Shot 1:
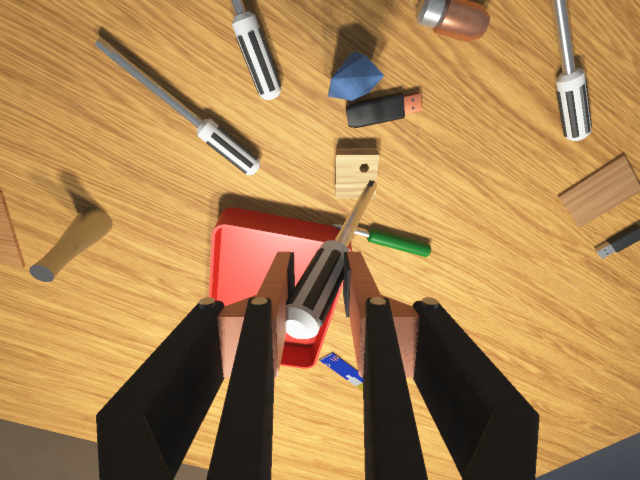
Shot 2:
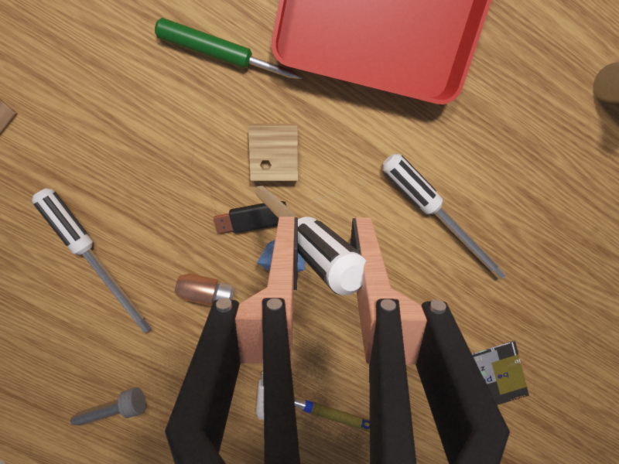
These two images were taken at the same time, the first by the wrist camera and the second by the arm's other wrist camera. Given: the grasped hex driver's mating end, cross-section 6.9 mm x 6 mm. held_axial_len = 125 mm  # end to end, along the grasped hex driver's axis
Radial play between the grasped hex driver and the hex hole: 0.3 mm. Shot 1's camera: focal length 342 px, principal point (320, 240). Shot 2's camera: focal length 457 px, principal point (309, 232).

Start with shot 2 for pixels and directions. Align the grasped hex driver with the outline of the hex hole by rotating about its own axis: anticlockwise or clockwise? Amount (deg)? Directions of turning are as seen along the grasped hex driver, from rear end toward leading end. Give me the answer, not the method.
anticlockwise, 1°
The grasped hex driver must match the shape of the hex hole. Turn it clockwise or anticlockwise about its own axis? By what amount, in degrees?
anticlockwise, 1°
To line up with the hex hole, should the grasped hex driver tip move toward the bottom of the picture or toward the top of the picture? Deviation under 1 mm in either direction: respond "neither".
up
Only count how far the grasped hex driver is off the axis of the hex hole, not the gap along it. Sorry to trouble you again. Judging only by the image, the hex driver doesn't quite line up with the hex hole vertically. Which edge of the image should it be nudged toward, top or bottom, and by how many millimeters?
Top, 7 mm
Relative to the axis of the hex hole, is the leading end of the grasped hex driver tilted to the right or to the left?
left
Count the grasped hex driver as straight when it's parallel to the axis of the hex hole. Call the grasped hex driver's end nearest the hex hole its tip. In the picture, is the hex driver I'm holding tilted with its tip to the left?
Yes
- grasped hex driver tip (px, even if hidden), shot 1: (372, 184)
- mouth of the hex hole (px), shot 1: (364, 168)
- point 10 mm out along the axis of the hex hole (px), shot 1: (365, 173)
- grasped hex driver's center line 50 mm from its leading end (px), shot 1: (351, 223)
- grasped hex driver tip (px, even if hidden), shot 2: (259, 191)
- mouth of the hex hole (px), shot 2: (265, 165)
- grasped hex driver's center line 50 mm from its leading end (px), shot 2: (285, 215)
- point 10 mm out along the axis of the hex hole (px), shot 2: (264, 168)
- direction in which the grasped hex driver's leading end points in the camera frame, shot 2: [-0.35, -0.32, 0.88]
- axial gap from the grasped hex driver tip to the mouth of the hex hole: 42 mm
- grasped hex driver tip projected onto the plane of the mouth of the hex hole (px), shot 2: (265, 175)
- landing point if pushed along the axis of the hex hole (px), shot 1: (365, 159)
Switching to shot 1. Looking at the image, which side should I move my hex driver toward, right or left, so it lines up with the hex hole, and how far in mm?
Left, 2 mm
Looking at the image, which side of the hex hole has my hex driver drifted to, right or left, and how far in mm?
Right, 2 mm
